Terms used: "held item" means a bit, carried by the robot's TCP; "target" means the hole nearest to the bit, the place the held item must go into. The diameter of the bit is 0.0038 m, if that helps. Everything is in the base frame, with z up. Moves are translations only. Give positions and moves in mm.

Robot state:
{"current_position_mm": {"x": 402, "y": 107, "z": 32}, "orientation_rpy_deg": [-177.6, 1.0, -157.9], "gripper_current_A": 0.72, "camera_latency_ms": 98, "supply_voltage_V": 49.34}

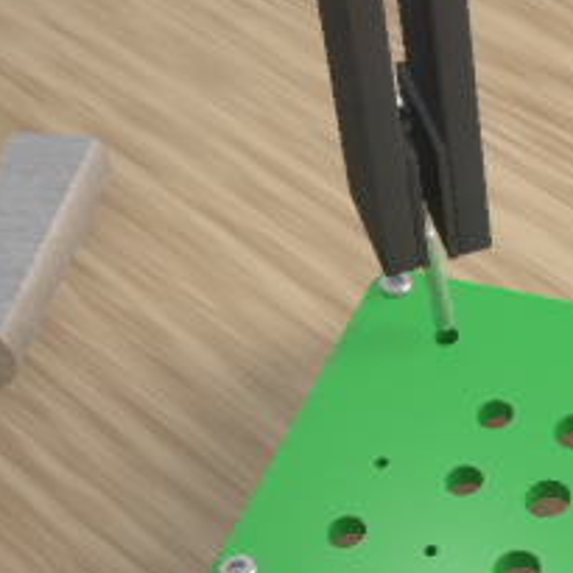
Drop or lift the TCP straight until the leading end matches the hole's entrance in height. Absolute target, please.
{"x": 402, "y": 107, "z": 28}
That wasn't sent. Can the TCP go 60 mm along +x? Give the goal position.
{"x": 462, "y": 107, "z": 32}
